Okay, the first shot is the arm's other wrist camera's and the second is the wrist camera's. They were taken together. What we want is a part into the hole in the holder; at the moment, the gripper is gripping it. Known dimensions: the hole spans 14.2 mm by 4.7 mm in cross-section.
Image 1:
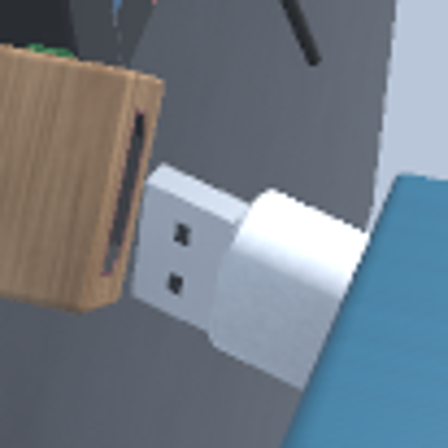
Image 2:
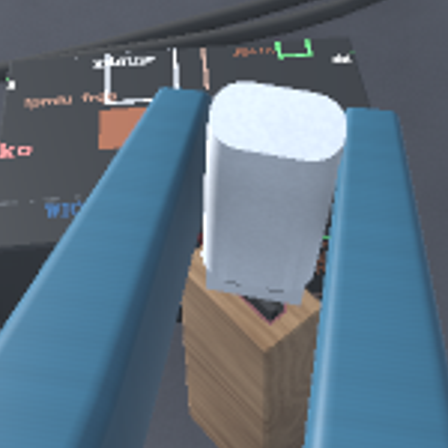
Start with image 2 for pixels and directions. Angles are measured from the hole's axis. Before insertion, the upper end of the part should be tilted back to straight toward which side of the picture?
Left
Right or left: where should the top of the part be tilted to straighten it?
left
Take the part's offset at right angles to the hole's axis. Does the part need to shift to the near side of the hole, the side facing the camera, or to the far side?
far
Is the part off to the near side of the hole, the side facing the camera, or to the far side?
near
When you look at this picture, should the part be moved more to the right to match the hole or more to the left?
left
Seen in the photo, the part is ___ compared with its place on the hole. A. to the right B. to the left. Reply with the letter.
A
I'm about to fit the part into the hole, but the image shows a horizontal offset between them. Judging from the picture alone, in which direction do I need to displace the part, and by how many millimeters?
Left, 0.9 mm.
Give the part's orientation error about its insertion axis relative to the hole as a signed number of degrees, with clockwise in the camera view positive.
-39°
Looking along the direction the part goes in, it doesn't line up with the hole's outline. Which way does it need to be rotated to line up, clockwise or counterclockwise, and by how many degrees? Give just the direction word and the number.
clockwise 39
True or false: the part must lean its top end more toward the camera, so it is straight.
False
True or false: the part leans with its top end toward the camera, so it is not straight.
True
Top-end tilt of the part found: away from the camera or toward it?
The top end is tilted 14° toward the camera.
